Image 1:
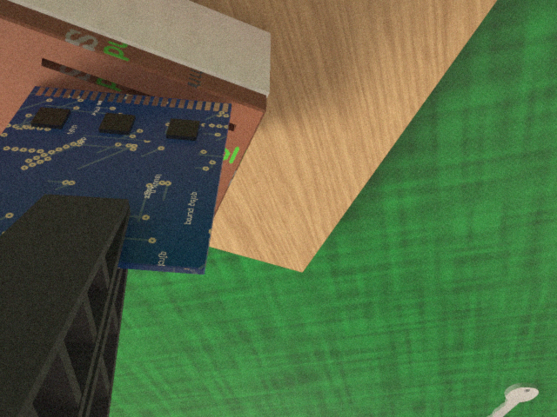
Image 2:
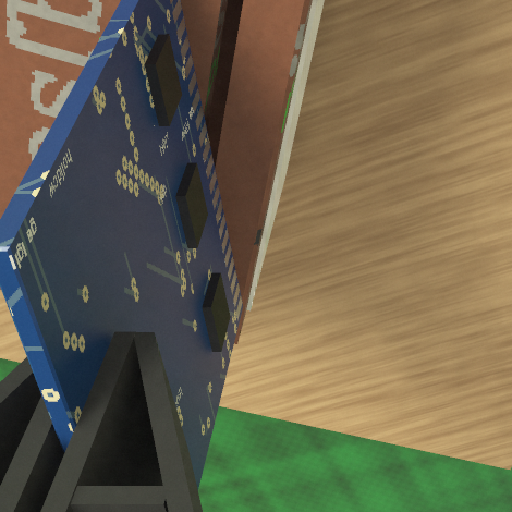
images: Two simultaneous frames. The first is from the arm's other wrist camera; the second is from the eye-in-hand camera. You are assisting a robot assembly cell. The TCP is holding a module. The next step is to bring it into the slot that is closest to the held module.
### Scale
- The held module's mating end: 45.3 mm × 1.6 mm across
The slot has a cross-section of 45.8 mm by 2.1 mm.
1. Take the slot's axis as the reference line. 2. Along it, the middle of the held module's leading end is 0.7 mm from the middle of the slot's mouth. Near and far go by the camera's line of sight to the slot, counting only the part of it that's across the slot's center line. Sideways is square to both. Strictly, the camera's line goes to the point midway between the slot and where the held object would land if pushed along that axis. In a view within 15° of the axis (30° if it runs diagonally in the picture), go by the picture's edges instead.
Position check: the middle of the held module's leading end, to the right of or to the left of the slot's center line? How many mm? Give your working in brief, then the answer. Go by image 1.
Leading end at (134, 97), slot at (143, 96)
Gap along the axis ≈ 0.7 mm
Pushed straight in, it lands at (135, 95)
Its miss has a component of 7.7 px to the left
Scale that way ≈ 4.47 px/mm
Offset = 7.7 / 4.47 = 1.7 mm
Answer: 1.7 mm left
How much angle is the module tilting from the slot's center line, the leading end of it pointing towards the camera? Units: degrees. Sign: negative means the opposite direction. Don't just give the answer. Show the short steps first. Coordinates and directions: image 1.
If it were straight, the module would be seen about 35° from end-on
It's seen about 34° from end-on
Its back end leans 35 - 34 = 1° nearer to the camera, so its leading end points further from the camera
Answer: -1
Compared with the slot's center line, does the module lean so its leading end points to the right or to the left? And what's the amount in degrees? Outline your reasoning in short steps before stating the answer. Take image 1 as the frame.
Leading end at (134, 97)
30 mm back along its center line: (100, 178)
If it were straight, that would be at (105, 181)
The difference has a component of 5.4 px to the left
At about 5.45 px/mm, that's 5.4 / 5.45 = 1.0 mm
Its back end leans asin(1.0 / 30) = 2° that way, so its leading end points to the right
Answer: 2 deg right
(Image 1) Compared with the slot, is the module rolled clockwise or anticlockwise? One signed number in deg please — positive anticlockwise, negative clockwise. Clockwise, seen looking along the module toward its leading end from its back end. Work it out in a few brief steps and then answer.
Across its leading end, its midline runs from (37, 88) to (230, 106)
Matched to the slot, that would run from (36, 61) to (224, 130)
So it's rolled about 18° anticlockwise
Answer: 18
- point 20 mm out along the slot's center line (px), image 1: (125, 148)
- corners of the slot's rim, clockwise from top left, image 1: (42, 57), (236, 125), (233, 131), (41, 65)
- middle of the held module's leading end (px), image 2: (203, 145)
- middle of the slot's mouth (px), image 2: (207, 156)
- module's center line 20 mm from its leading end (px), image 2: (167, 250)
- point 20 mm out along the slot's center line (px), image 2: (168, 264)
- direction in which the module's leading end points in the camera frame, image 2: [-0.03, -0.67, 0.74]
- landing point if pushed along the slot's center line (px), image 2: (204, 142)
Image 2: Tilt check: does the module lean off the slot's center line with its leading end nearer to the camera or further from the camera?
further
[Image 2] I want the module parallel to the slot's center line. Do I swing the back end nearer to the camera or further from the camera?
further
